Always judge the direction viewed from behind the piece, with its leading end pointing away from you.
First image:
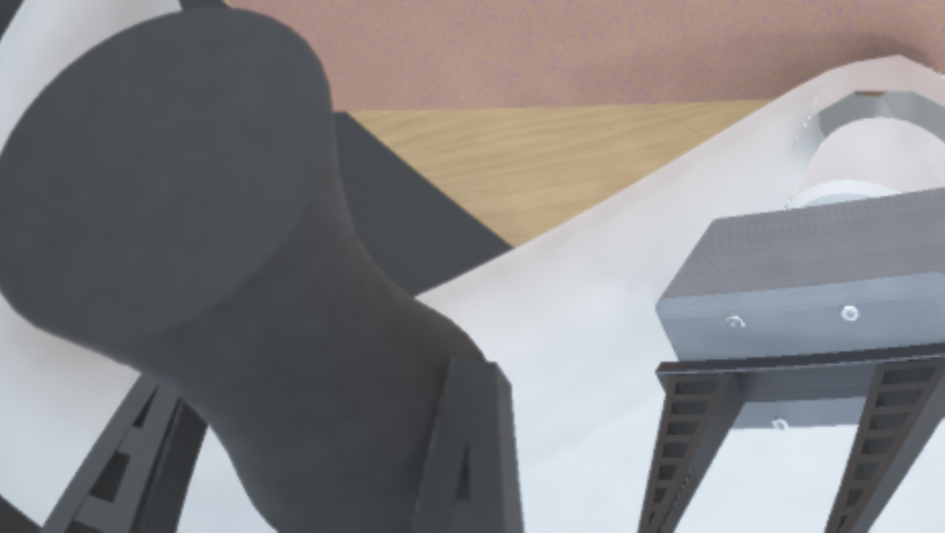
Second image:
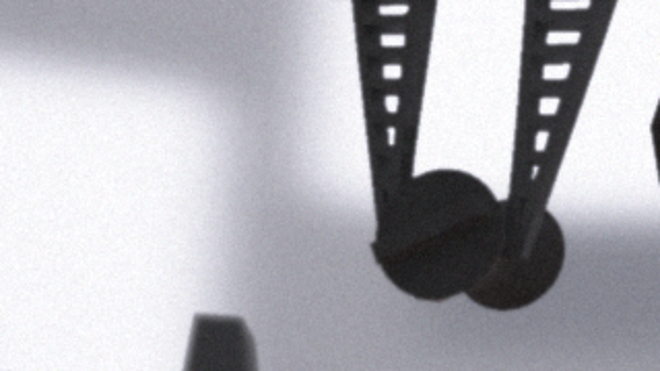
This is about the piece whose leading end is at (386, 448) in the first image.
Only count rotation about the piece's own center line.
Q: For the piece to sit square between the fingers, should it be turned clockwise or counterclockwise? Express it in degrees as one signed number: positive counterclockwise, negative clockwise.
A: 28
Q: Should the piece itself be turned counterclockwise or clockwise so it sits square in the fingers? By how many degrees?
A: 28° counterclockwise
